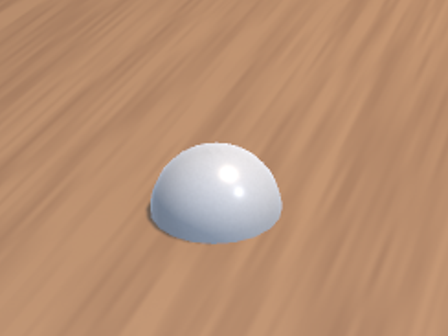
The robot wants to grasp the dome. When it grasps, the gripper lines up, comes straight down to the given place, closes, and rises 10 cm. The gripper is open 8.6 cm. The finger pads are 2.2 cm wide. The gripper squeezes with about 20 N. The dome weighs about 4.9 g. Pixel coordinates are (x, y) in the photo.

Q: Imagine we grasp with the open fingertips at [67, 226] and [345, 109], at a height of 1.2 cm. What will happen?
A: It slips out of the fingers as they lift.
